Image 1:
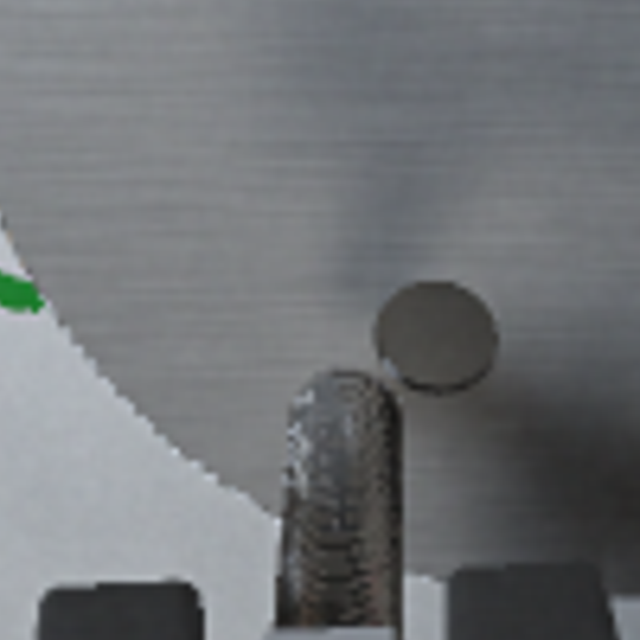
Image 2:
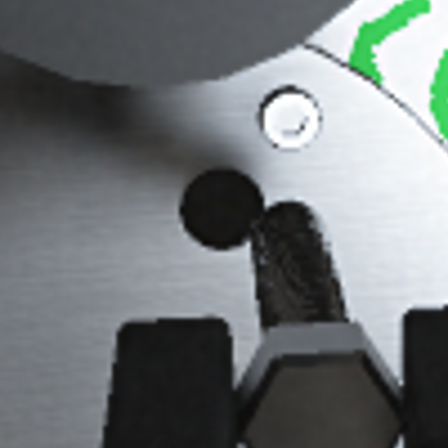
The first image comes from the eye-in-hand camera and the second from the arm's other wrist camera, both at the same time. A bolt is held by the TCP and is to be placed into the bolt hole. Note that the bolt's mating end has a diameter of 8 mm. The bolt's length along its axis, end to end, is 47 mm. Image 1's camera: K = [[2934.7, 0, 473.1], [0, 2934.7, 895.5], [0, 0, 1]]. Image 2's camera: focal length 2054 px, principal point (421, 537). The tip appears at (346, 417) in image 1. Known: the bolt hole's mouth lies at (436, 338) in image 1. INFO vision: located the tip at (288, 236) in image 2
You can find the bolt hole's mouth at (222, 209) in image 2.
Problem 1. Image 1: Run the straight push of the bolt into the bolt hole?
Not yet. Tilt the bolt's back end 4° to the left, pivoting on its tip. Move the bolt 5.2 mm to the right and 1.6 mm toward the viewer. Then push it straight in.
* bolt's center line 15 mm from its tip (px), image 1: (342, 518)
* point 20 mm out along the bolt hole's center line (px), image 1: (414, 464)
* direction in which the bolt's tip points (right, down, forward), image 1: [-0.02, -0.57, 0.82]
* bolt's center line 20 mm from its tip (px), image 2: (301, 307)
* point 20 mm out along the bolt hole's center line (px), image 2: (244, 272)
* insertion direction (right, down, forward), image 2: [-0.19, -0.44, 0.88]
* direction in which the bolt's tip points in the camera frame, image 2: [-0.11, -0.45, 0.88]
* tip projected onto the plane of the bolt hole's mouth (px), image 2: (273, 200)
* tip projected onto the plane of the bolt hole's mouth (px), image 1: (362, 344)
